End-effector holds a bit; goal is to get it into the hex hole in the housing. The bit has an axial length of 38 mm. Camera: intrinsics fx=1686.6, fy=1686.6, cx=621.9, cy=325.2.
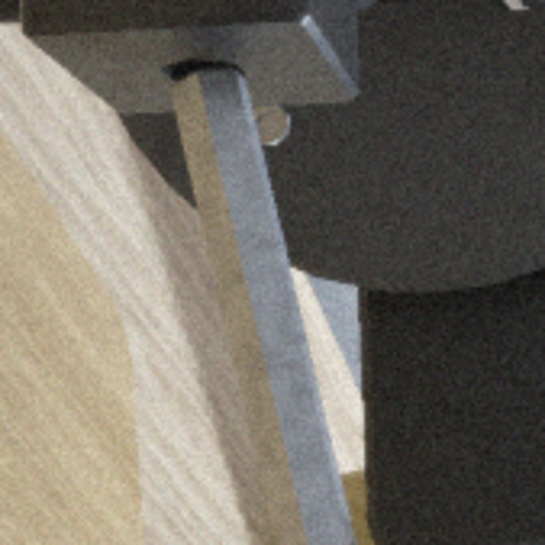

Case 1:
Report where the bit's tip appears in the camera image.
(207, 80)

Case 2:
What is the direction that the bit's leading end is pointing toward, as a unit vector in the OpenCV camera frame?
[-0.26, -0.96, 0.14]

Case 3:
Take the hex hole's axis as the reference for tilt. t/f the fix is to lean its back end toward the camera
false

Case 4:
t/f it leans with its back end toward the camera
true

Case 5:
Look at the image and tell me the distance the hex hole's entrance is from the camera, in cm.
10.1 cm

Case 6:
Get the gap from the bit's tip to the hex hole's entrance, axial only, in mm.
0.9 mm

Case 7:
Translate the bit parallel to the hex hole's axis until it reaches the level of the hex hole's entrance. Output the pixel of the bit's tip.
(206, 64)

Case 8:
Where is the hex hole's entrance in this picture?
(203, 71)

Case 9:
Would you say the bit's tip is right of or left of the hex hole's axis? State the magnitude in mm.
right, 0.2 mm

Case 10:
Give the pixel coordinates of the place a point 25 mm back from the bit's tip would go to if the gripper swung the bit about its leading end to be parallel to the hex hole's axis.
(213, 522)

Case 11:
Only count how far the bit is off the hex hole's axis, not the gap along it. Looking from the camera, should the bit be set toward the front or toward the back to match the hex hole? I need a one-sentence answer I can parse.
It should be set toward the back.

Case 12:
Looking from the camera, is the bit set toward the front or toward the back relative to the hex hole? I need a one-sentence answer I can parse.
It is set toward the front.

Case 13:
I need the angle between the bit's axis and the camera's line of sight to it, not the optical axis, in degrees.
70.6 deg
